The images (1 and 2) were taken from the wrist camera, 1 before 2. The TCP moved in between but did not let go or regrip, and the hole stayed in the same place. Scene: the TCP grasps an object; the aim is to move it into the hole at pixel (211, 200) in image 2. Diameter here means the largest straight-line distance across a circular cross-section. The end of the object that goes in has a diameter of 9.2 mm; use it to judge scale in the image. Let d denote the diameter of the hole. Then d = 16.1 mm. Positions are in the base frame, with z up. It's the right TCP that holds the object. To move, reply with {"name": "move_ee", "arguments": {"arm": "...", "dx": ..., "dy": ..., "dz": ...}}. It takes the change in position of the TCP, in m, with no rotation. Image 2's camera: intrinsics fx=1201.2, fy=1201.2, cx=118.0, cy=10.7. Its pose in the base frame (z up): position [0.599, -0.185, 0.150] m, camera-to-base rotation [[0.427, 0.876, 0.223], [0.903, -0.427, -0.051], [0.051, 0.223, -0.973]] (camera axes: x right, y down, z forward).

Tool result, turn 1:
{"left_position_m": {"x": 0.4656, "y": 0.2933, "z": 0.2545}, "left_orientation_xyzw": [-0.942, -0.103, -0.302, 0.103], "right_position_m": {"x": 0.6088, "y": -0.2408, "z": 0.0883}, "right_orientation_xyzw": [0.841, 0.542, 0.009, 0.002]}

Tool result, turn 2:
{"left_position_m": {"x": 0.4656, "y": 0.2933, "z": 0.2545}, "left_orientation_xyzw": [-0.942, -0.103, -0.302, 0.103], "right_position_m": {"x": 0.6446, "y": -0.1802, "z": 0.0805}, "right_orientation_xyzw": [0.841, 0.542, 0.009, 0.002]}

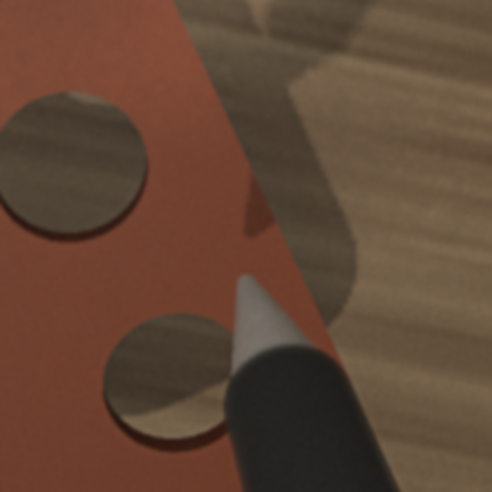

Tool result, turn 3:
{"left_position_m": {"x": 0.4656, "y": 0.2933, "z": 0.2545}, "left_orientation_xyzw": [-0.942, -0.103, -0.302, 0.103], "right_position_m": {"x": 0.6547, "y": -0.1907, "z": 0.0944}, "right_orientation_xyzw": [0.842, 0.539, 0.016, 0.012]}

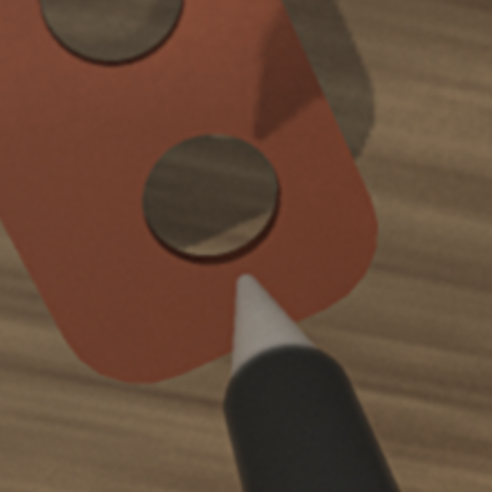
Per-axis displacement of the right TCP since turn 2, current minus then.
{"x": 0.0101, "y": -0.0105, "z": 0.0139}
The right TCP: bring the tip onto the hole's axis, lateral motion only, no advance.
{"name": "move_ee", "arguments": {"arm": "right", "dx": -0.0007, "dy": -0.0005, "dz": 0.0000}}
